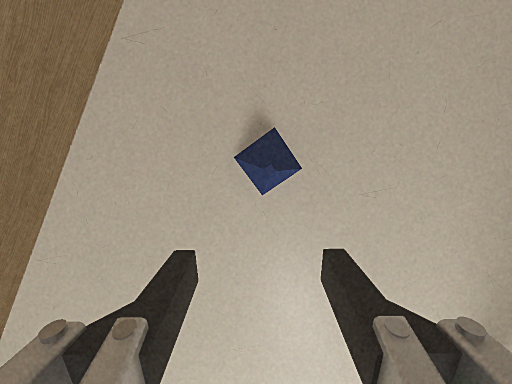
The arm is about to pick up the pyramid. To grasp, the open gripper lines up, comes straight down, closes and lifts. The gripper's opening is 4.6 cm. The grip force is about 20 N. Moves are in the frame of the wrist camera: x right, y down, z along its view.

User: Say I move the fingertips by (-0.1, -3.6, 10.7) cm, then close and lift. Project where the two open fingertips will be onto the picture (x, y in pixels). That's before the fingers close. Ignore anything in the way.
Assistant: (229, 182) and (283, 181)

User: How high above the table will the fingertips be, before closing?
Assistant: 1.5 cm

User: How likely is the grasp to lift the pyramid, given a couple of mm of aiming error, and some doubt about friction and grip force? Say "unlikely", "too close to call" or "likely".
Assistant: unlikely
